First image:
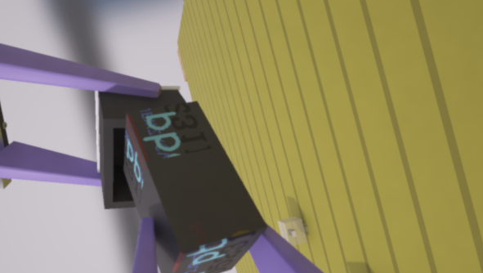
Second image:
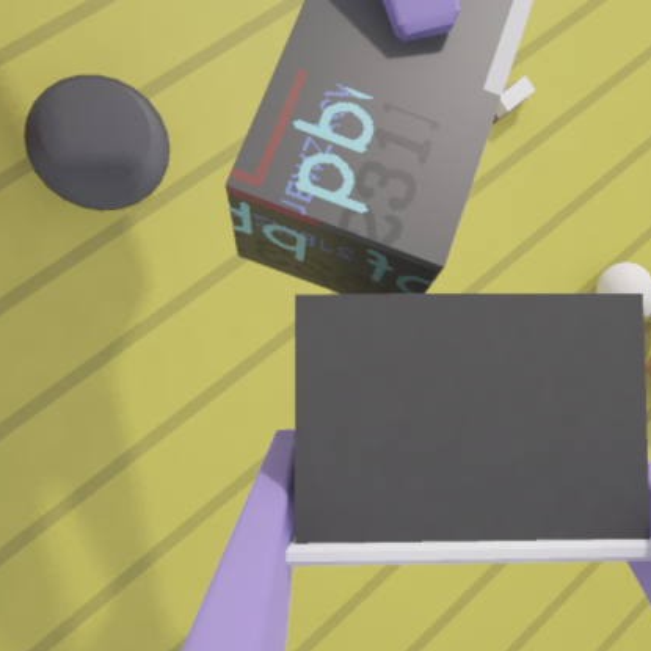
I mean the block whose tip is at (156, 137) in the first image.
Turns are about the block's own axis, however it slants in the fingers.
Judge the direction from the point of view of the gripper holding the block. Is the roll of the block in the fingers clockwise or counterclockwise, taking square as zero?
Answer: Clockwise

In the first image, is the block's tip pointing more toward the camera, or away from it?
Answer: Away
